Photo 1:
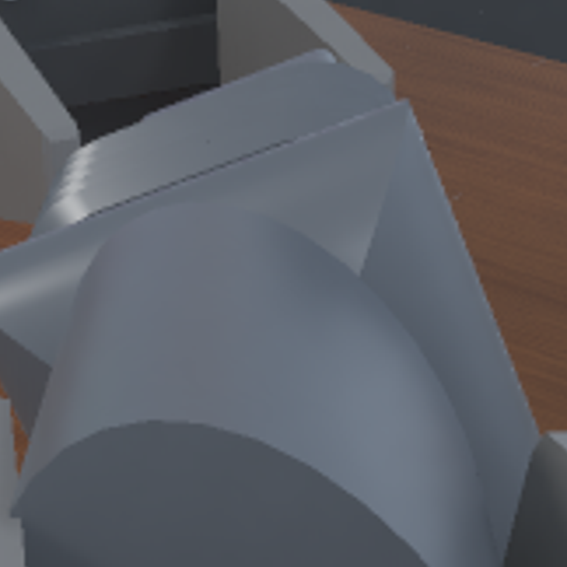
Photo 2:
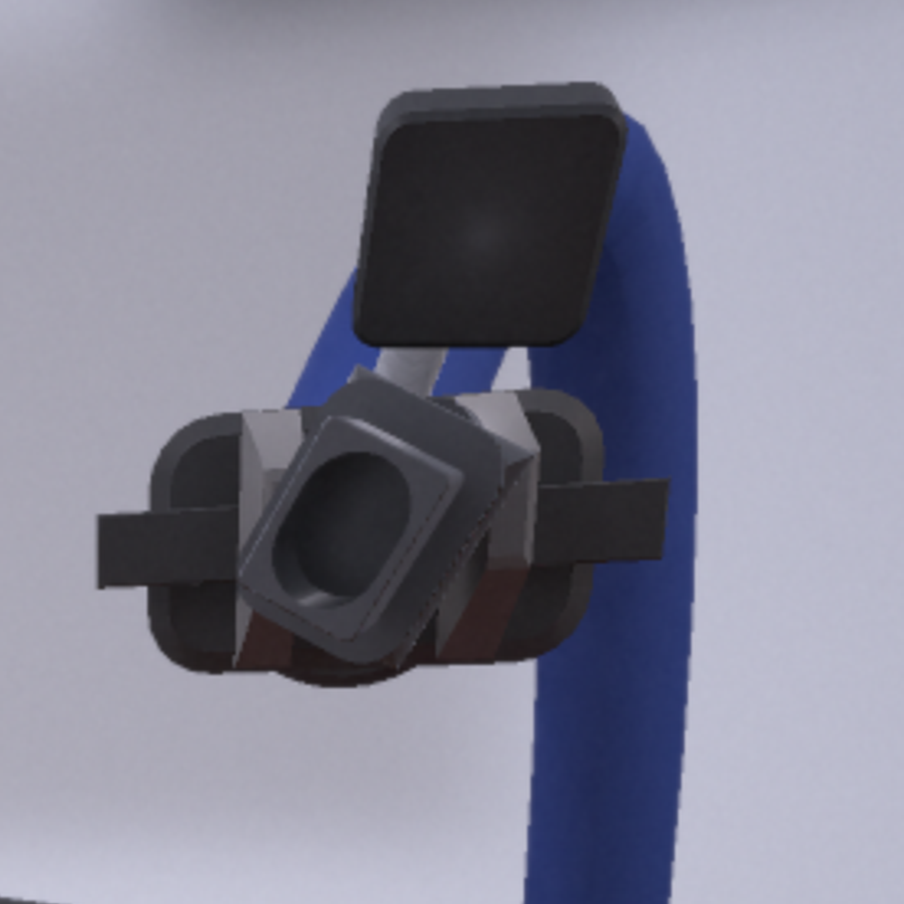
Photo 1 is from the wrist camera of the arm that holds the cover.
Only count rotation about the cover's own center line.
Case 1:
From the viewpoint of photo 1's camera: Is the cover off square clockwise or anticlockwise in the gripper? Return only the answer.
anticlockwise
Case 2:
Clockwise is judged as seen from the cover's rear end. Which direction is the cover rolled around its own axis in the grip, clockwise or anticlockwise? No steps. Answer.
anticlockwise
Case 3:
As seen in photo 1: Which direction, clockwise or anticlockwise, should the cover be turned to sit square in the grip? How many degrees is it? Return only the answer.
29 deg clockwise
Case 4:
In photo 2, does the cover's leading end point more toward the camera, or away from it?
toward
